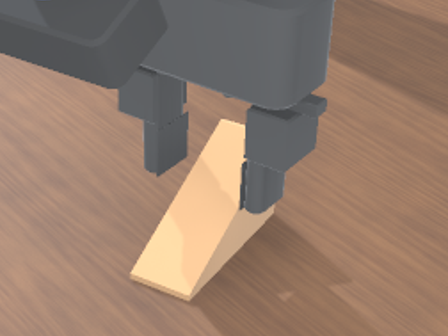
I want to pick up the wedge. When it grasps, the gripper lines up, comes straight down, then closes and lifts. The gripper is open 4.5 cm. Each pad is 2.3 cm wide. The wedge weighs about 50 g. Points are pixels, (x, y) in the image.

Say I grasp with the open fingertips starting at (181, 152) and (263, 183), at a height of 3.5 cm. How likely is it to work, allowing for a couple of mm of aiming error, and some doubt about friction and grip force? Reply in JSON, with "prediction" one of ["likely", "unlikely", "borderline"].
{"prediction": "borderline"}
